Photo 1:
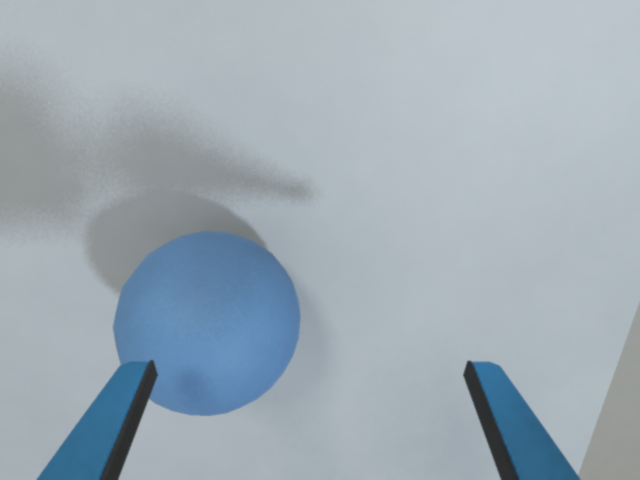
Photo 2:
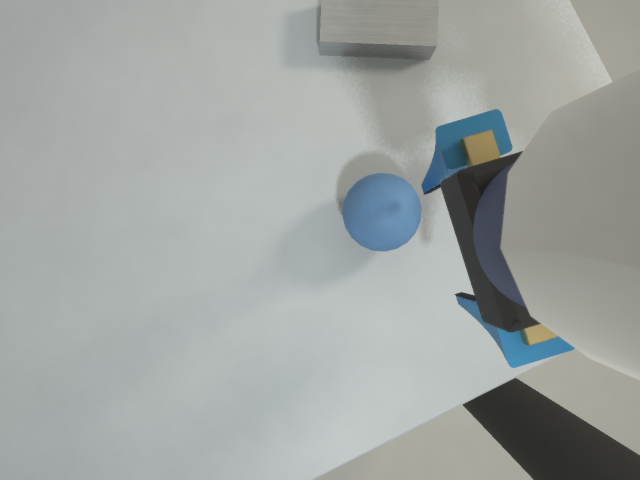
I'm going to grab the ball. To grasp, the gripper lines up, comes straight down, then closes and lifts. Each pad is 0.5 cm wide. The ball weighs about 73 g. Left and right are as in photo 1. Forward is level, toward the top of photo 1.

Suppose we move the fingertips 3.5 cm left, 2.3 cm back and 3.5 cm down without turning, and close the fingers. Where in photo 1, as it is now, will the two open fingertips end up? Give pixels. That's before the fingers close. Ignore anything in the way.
(96, 328) and (313, 328)

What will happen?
It's held firmly, and lifts cleanly.

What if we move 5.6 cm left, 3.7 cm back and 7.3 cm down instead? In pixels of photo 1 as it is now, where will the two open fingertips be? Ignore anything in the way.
(96, 289) and (265, 289)

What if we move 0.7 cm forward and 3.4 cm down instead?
(187, 257) and (434, 258)
